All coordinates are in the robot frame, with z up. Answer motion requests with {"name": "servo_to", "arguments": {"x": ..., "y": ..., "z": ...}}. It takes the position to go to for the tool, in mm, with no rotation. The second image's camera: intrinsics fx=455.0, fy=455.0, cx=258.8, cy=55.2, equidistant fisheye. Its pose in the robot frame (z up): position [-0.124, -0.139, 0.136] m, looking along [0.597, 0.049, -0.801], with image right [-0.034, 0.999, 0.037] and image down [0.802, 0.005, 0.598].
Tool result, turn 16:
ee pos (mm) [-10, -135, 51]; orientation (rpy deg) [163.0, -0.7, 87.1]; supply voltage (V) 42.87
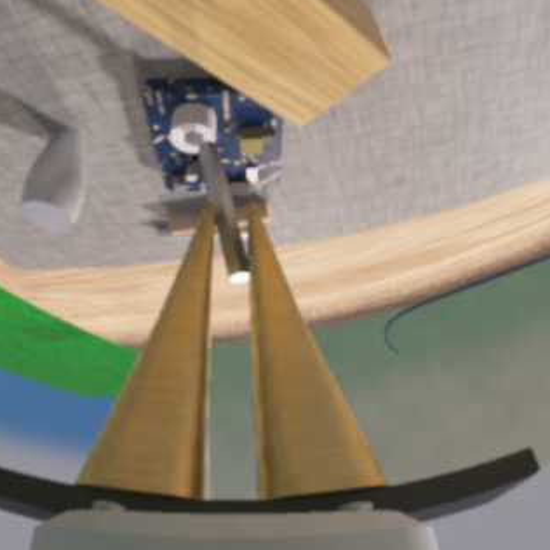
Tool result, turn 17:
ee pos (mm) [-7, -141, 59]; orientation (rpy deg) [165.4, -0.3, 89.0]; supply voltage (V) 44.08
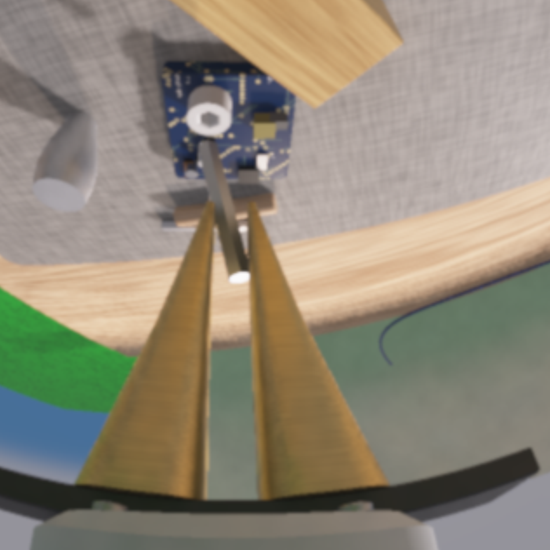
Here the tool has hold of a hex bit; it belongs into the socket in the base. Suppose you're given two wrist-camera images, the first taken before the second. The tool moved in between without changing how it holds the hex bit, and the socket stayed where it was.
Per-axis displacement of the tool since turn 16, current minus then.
[3, -6, 8]
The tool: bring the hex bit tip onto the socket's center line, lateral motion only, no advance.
{"name": "servo_to", "arguments": {"x": -7, "y": -141, "z": 59}}
